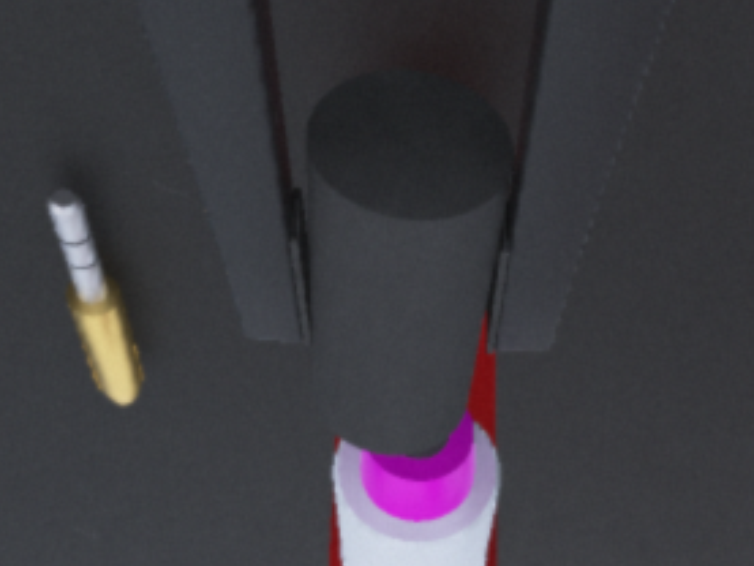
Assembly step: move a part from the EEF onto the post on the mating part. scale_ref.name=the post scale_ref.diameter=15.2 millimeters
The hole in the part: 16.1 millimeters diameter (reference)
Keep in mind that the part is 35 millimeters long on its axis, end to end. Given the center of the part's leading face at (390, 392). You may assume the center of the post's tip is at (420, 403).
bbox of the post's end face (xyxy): [401, 386, 439, 420]
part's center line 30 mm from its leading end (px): (407, 187)
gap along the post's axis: 1.3 mm
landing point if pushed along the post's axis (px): (391, 398)
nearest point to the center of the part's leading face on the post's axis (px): (420, 397)
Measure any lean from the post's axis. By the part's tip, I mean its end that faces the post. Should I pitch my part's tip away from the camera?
Yes.
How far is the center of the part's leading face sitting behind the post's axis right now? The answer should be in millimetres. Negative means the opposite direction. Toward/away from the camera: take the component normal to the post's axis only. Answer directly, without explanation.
+0.6
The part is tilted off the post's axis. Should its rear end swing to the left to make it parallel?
yes
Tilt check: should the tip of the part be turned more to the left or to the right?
right
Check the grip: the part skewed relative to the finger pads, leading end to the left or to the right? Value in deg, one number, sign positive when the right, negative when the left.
-3
